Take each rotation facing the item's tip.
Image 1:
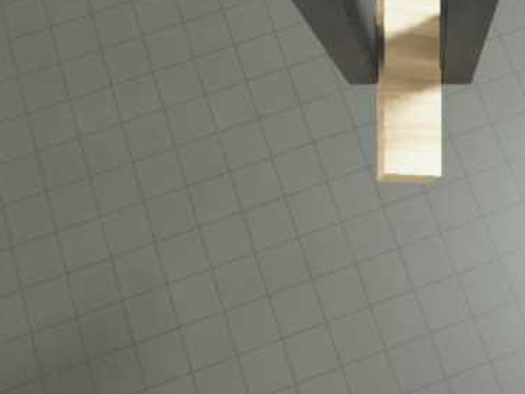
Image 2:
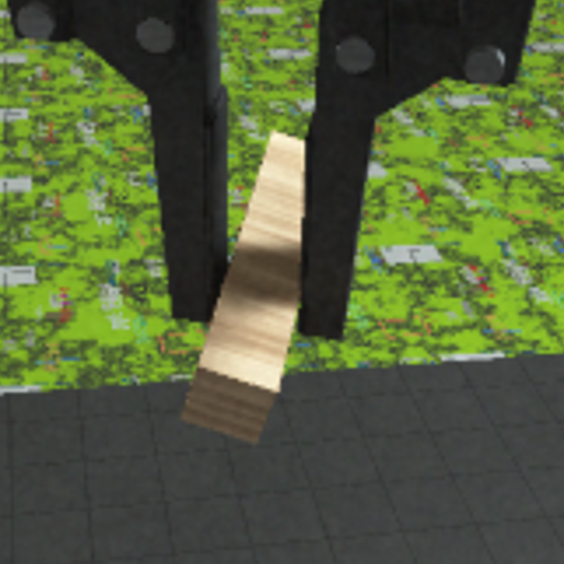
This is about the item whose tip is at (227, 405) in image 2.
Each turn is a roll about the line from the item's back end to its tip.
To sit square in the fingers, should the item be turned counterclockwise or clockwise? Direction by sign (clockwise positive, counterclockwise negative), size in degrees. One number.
-15
